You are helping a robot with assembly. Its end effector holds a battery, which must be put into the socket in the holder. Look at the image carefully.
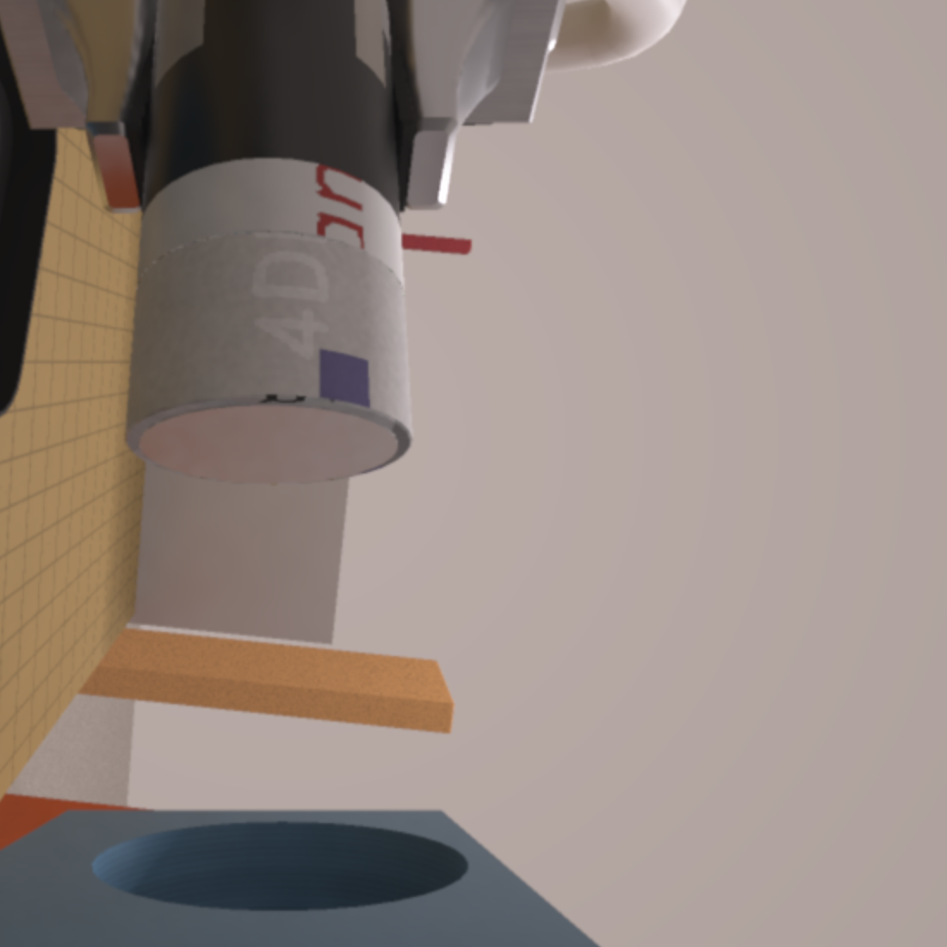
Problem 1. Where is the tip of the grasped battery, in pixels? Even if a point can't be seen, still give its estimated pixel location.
(269, 451)
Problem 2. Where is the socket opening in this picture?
(280, 855)
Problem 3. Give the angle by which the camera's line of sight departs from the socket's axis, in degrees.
78
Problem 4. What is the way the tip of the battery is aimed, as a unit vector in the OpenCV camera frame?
[0.00, 0.95, -0.32]
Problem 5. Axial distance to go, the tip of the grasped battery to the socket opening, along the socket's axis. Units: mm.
32.4 mm
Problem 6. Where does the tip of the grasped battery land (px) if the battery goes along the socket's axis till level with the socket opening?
(265, 849)
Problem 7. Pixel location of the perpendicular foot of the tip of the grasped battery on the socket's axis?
(282, 444)
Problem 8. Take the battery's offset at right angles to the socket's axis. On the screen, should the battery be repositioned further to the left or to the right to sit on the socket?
It should be repositioned further to the right.
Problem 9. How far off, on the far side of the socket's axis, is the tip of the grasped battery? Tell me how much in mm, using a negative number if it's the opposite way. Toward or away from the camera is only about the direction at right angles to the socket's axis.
2.1
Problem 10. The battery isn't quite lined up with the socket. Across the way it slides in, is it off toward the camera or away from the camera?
away
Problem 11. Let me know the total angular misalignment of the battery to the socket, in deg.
0
